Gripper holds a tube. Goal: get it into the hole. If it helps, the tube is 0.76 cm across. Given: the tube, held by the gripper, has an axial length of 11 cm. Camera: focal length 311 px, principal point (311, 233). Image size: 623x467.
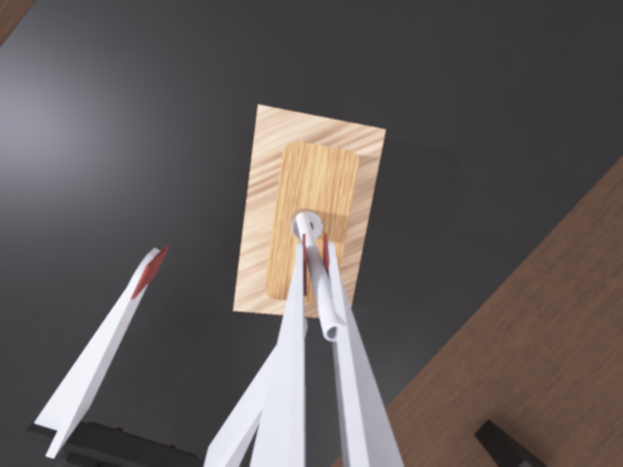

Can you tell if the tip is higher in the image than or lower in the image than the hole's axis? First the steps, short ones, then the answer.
Tip at (302, 218), hole at (307, 227)
Gap along the axis ≈ 0.9 mm
Pushed straight in, it lands at (302, 217)
Its miss has a component of 9.6 px toward the top of the picture
Scale that way ≈ 1.48 px/mm
Offset = 9.6 / 1.48 = 6.5 mm
Answer: higher
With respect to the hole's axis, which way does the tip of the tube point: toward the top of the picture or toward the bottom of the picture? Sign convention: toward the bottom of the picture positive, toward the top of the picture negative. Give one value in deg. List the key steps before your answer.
Tip at (302, 218)
50 mm back along its center line: (311, 252)
If it were straight, that would be at (312, 233)
The difference has a component of 19.4 px toward the bottom of the picture
At about 1.92 px/mm, that's 19.4 / 1.92 = 10.1 mm
Its rear end leans asin(10.1 / 50) = 12° that way, so its tip points toward the top of the picture
Answer: -12
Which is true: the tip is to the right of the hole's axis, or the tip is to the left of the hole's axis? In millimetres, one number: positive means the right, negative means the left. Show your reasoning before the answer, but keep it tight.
Tip at (302, 218), hole at (307, 227)
Gap along the axis ≈ 0.9 mm
Pushed straight in, it lands at (302, 217)
Its miss has a component of 5.7 px to the left
Scale that way ≈ 1.5 px/mm
Offset = 5.7 / 1.5 = 3.8 mm
Answer: -3.8
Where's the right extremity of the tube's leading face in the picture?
(307, 218)
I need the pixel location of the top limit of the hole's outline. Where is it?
(307, 221)
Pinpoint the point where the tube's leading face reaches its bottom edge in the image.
(302, 223)
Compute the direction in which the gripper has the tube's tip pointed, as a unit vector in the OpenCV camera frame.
[-0.13, -0.40, 0.91]
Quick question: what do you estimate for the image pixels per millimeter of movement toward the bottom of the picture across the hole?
1.5
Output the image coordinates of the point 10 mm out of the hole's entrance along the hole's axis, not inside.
(309, 230)
